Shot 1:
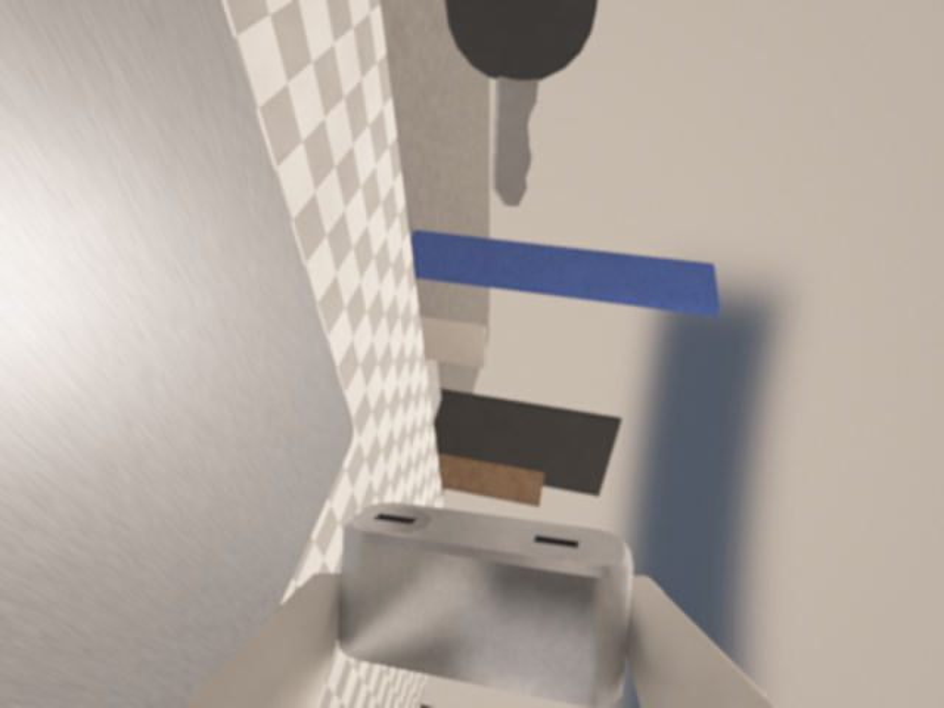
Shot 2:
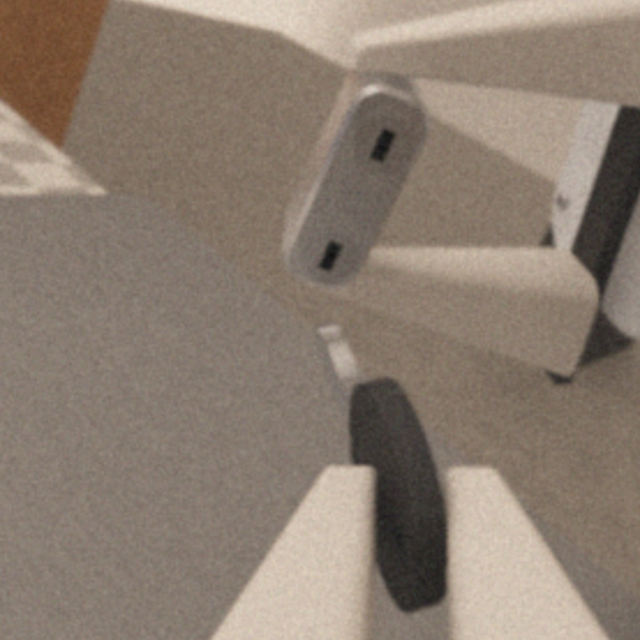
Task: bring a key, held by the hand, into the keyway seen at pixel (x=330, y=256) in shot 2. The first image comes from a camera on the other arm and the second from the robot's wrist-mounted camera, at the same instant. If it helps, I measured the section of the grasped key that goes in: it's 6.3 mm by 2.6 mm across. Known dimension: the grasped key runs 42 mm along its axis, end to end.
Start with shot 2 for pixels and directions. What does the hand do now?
Tilt the key's rear end 15° left and 4° towards the camera, pivoting on its tip. Roll it 25° clockwise, as seen from its rear end. Move the key 1 mm right and 17 mm away from the camera. Then push it straight in.

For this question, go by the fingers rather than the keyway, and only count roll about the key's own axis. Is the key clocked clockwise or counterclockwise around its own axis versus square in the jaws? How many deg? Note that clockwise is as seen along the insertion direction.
clockwise, 1°

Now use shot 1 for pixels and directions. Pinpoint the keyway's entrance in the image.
(395, 519)

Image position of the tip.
(510, 206)

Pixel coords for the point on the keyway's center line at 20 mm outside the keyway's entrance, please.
(400, 400)

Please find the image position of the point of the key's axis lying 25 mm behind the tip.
(519, 38)

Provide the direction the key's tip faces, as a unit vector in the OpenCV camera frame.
[-0.03, 0.95, 0.32]

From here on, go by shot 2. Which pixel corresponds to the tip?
(322, 327)

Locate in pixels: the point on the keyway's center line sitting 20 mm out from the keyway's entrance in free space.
(331, 307)

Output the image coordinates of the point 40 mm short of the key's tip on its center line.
(425, 559)

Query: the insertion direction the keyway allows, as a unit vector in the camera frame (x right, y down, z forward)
[-0.09, -0.32, 0.94]

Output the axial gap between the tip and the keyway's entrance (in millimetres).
53 mm

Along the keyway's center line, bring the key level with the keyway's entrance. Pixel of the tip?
(321, 181)

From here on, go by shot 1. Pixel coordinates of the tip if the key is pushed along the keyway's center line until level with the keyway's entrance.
(492, 514)

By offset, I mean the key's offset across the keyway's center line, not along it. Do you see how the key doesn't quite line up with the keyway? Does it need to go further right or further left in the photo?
It needs to go further left.

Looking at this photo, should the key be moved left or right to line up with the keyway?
It should be moved left.

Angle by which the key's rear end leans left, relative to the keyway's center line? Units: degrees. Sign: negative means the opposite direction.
2
